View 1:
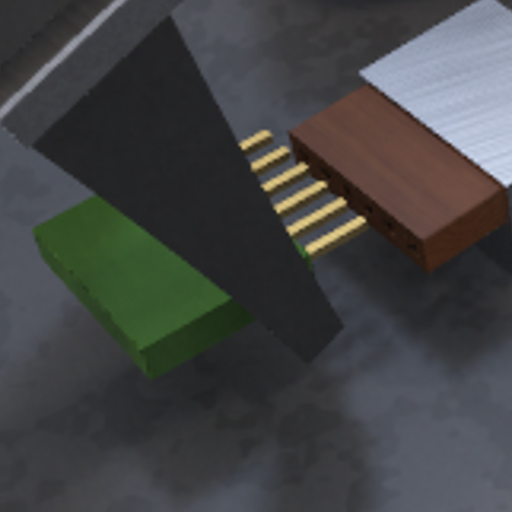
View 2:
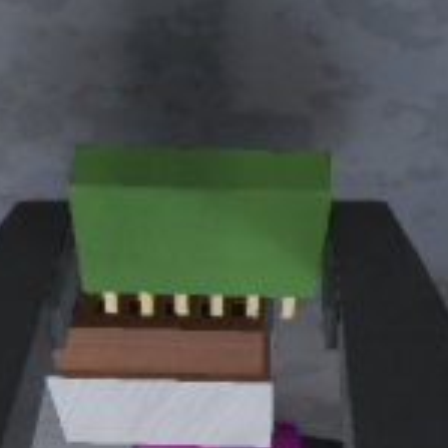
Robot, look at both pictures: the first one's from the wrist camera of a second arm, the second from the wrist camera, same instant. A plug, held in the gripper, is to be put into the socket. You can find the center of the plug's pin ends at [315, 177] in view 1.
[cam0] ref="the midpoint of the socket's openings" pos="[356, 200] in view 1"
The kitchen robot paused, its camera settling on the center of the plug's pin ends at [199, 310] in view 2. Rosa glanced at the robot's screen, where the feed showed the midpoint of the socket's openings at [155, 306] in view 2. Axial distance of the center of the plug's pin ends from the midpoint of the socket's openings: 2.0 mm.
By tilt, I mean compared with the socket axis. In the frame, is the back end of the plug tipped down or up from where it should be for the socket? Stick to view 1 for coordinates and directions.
up

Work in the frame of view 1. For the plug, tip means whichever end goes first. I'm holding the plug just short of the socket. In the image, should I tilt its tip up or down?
Up

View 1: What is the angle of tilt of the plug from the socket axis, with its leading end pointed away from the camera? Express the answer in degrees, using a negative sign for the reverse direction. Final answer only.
-1
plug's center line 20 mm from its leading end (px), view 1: [196, 244]

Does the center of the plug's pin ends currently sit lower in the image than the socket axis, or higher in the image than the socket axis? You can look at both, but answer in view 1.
higher

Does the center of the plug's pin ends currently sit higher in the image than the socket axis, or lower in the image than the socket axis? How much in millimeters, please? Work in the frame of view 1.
5.9 mm higher

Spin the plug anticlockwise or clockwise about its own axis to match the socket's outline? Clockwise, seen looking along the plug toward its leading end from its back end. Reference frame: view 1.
clockwise

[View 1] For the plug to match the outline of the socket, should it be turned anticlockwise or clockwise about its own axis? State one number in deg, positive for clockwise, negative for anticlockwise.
2
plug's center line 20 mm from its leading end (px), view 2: [200, 239]
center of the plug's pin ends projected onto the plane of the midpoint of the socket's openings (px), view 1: [327, 170]
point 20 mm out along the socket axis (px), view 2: [144, 235]
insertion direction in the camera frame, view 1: [0.74, -0.51, 0.45]
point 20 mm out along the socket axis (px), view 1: [241, 273]

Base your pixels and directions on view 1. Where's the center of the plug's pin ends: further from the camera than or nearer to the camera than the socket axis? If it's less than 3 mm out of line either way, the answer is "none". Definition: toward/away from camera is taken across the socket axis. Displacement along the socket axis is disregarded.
further

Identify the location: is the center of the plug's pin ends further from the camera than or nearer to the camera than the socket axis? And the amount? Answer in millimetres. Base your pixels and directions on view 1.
3.7 mm further
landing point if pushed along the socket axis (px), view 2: [200, 316]
